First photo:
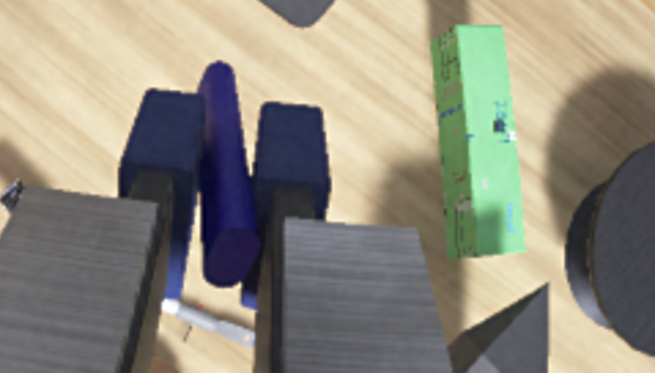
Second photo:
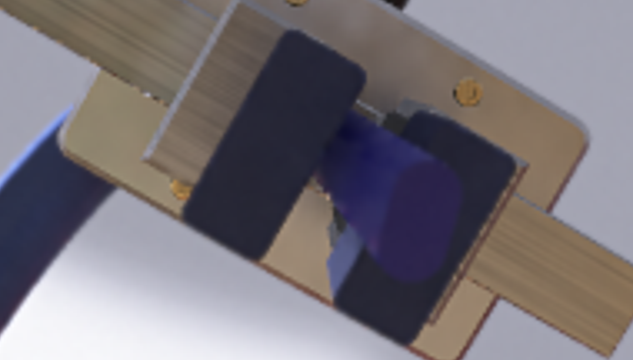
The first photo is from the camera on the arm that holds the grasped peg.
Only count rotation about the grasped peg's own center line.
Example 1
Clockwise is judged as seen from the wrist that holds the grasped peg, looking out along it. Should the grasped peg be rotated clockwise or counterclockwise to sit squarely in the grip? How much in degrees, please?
15° counterclockwise
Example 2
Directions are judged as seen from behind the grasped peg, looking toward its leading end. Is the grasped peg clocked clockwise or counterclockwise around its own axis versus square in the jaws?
Clockwise
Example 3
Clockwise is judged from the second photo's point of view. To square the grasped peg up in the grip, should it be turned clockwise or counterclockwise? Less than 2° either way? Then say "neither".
Clockwise
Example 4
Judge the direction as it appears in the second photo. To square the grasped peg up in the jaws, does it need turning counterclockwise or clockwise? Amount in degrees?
15° clockwise
